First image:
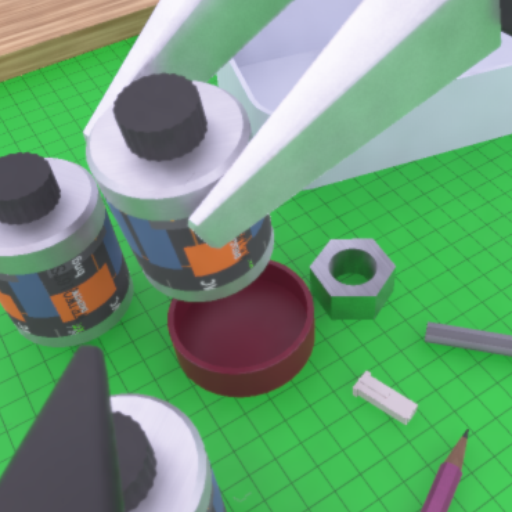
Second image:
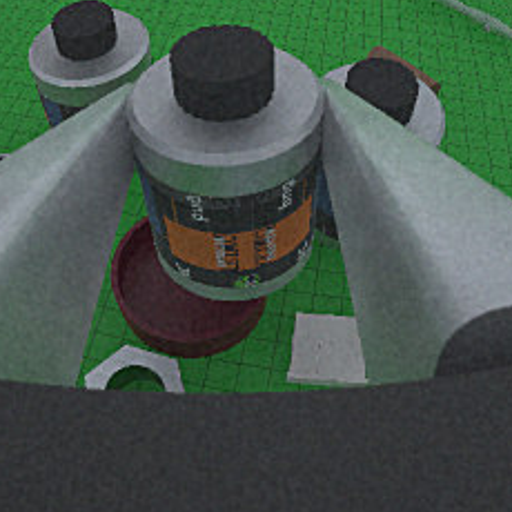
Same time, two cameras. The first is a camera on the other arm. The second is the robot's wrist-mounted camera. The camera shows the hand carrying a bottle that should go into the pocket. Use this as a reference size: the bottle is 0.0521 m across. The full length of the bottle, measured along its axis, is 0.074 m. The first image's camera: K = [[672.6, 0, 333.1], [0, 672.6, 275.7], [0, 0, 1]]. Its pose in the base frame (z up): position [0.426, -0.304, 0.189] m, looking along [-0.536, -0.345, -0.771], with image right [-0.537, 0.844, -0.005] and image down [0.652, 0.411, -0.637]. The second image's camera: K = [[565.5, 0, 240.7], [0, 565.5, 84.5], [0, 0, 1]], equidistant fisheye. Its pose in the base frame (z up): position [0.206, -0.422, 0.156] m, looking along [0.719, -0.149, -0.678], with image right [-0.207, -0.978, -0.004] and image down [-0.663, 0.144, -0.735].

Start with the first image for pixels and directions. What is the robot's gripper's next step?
Swing the bottle's top 4° right and 5° away from the camera, pivoting on its lower end. Shift the bottle 7.6 mm right and 15.4 mm towards the camera. Then guide it straight in.
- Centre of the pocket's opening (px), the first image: [240, 310]
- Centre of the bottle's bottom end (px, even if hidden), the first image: [208, 247]
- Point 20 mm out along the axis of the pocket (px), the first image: [235, 279]
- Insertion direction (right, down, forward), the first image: [0.00, 0.64, 0.77]
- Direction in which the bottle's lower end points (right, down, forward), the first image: [0.06, 0.56, 0.83]
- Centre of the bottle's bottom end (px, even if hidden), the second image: [234, 237]
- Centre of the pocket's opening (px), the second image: [188, 267]
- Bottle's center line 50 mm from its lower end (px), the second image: [226, 123]
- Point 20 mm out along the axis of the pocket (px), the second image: [184, 239]
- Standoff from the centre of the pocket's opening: 23.6 mm
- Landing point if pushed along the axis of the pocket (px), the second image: [235, 271]
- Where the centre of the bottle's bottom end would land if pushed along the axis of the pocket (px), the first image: [216, 285]
